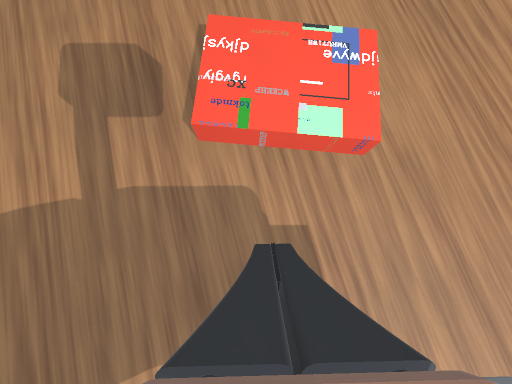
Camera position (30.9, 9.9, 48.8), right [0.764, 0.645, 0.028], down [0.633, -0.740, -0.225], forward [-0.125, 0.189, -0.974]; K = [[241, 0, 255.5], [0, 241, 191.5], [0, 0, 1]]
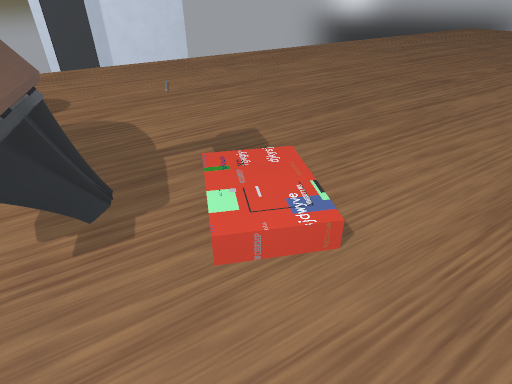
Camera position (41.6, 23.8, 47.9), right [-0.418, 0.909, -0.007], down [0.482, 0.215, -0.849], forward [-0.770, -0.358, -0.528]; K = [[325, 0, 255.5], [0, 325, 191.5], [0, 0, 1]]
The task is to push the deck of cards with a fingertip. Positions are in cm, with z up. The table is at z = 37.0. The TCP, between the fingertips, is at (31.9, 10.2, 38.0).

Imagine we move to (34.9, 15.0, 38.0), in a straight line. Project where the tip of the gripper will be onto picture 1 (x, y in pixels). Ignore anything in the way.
(389, 218)

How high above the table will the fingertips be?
1.0 cm

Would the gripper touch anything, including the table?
No
